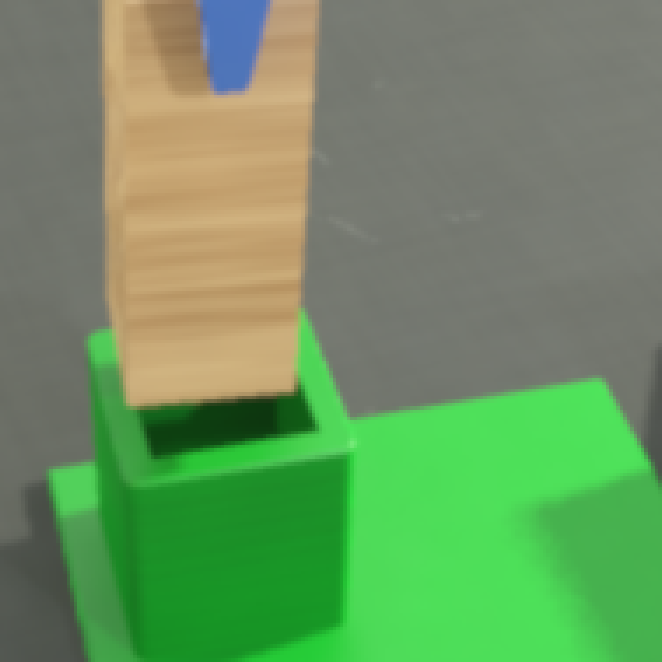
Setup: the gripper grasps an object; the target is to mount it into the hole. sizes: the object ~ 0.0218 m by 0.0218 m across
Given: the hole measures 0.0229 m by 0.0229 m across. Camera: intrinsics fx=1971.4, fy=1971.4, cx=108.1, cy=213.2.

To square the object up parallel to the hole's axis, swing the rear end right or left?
left
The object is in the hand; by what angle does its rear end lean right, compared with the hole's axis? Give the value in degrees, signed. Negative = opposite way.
2
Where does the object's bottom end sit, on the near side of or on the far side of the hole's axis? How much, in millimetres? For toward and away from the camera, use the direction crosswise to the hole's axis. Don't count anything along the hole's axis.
near side, 0.5 mm
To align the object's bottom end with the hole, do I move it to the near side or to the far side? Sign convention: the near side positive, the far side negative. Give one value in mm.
-0.5
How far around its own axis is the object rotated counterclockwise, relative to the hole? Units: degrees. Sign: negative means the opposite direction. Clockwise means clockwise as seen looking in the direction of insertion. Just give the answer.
-4
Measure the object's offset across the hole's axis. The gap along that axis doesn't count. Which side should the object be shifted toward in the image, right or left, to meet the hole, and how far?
Right, 2.3 mm
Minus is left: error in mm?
-2.3 mm
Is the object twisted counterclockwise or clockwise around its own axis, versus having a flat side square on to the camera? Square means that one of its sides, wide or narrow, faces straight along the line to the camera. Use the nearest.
counterclockwise
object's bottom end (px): [198, 347]
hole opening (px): [216, 387]
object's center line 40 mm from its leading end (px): [203, 98]
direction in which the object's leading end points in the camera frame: [0.01, 0.80, 0.61]
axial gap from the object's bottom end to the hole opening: 7.9 mm
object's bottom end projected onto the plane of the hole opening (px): [199, 390]
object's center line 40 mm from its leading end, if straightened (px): [192, 99]
